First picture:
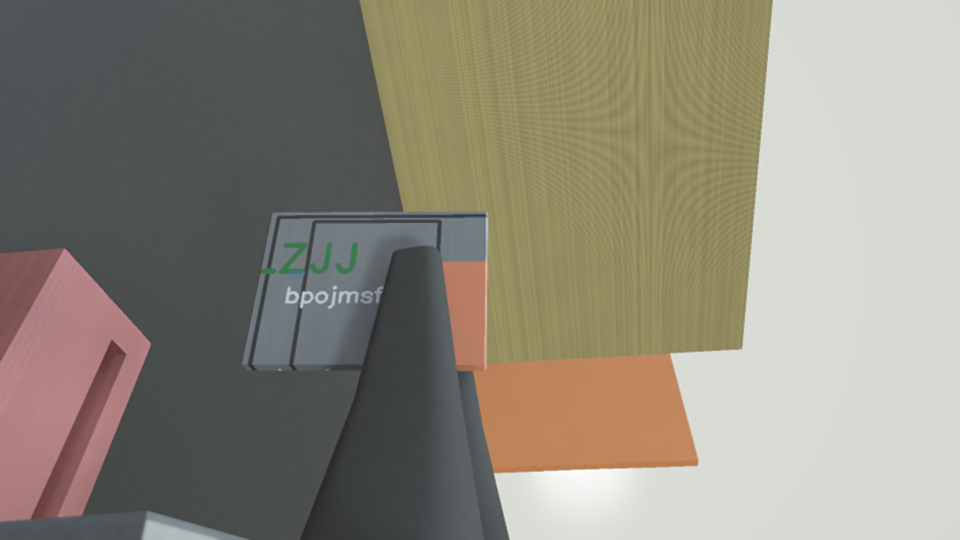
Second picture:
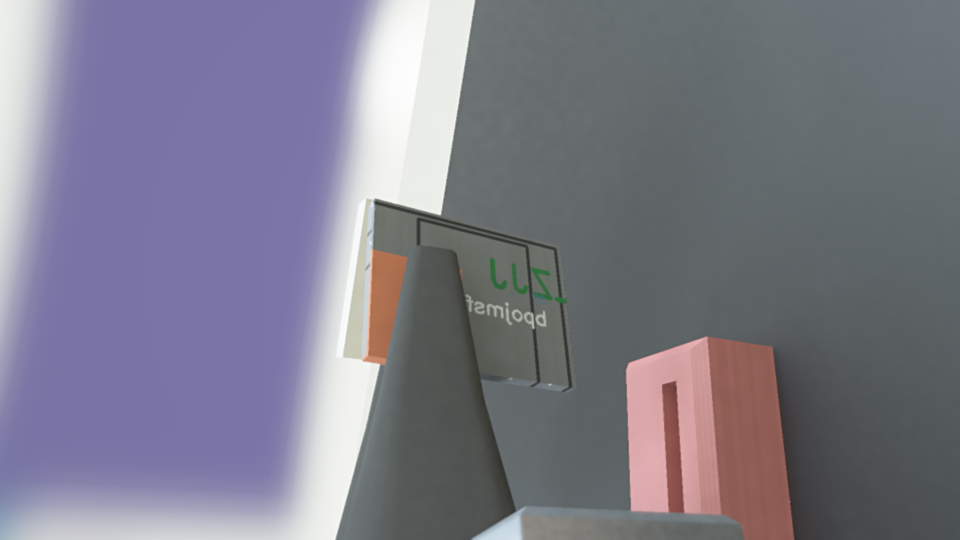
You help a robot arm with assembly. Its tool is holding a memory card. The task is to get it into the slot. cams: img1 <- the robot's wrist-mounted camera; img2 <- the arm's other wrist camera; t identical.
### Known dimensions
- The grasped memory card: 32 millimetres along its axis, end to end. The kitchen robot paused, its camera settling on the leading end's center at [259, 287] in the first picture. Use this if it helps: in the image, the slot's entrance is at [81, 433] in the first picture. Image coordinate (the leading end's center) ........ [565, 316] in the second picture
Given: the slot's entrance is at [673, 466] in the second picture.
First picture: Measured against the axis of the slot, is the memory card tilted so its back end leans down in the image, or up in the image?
Down

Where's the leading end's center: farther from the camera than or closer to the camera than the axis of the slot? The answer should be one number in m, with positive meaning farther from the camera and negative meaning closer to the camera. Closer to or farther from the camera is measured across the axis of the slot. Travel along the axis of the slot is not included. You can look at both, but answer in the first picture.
0.0118

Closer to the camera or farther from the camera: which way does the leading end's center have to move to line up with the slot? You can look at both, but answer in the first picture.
Closer

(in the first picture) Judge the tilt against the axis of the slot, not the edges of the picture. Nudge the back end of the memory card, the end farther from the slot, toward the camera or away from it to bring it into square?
Toward the camera

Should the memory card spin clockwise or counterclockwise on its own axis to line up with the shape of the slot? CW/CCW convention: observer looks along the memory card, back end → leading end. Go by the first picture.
Clockwise
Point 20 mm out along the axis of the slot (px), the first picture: [233, 426]
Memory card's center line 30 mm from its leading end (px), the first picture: [472, 286]
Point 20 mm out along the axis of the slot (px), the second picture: [556, 457]
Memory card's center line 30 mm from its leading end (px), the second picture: [381, 277]
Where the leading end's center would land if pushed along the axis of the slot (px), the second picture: [664, 331]
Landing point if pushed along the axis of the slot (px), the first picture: [139, 296]

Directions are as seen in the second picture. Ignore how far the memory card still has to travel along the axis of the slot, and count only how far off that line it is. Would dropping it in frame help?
Yes

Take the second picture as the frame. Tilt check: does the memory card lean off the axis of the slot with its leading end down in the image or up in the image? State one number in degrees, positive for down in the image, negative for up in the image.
1.7
